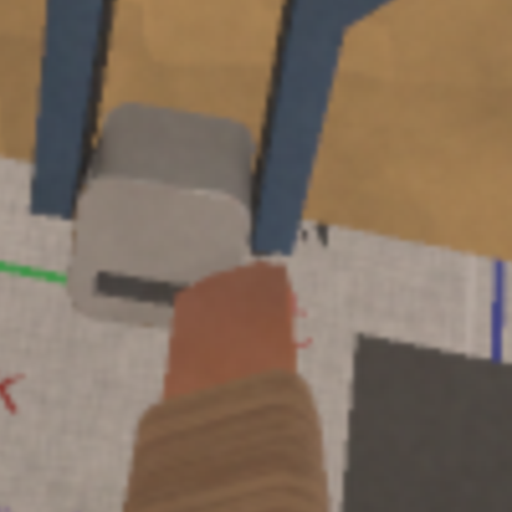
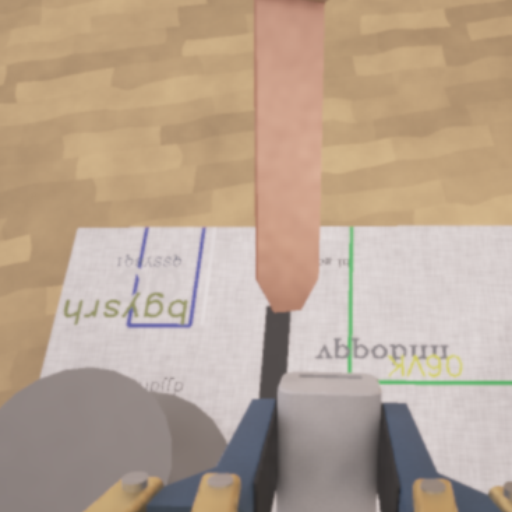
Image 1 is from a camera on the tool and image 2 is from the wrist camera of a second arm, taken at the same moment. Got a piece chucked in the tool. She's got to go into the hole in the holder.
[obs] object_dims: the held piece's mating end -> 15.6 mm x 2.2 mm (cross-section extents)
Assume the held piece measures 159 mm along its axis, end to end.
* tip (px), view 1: [233, 272]
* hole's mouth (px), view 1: [151, 291]
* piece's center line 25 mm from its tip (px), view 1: [232, 318]
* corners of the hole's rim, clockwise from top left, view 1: [96, 270], [209, 288], [206, 312], [93, 293]
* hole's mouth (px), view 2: [330, 376]
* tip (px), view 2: [287, 311]
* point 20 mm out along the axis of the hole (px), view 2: [332, 303]
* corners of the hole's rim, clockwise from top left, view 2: [299, 374], [361, 375], [362, 379], [298, 377]
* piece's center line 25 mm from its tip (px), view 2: [288, 207]
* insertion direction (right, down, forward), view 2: [-0.03, 0.99, 0.14]
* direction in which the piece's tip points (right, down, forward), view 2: [-0.03, 0.97, 0.23]
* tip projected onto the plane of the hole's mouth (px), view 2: [286, 386]
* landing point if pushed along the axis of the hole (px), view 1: [236, 230]

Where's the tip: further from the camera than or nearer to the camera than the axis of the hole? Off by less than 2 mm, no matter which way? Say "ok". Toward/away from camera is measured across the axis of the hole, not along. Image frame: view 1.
nearer

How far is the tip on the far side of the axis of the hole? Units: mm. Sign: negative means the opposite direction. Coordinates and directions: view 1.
-11

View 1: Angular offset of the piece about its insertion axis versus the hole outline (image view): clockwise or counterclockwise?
counterclockwise

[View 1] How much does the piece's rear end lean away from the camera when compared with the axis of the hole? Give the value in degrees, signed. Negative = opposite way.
-5.6

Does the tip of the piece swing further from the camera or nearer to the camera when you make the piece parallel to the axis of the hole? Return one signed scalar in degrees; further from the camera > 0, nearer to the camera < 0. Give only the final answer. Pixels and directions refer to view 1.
-5.6
